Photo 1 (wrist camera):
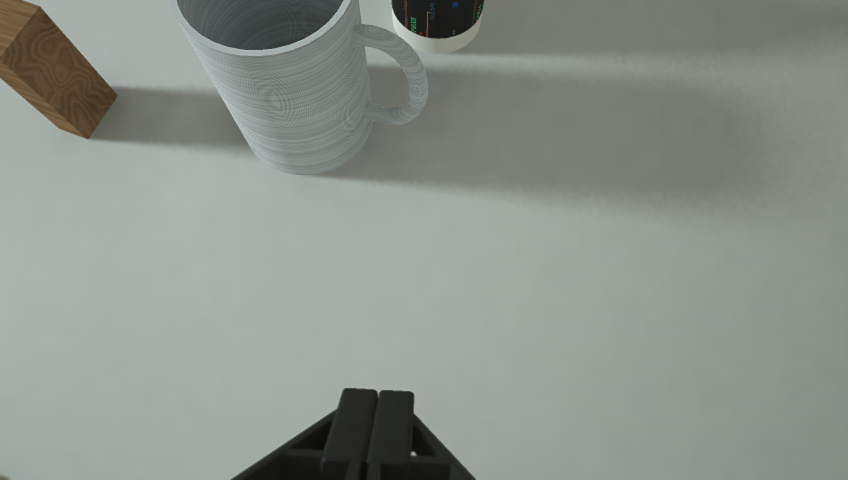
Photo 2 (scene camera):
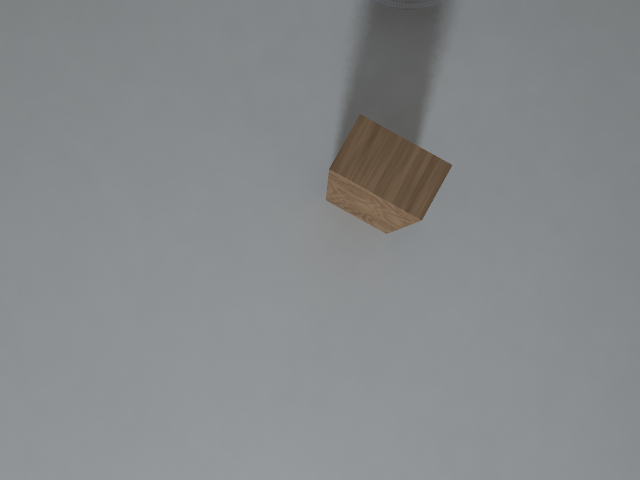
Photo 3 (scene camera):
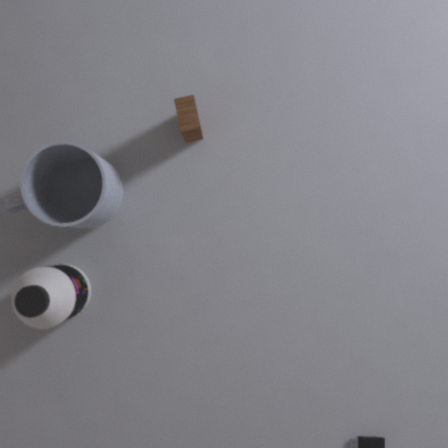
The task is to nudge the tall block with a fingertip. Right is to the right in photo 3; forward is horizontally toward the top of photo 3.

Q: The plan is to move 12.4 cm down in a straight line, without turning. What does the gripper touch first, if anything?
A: Nothing
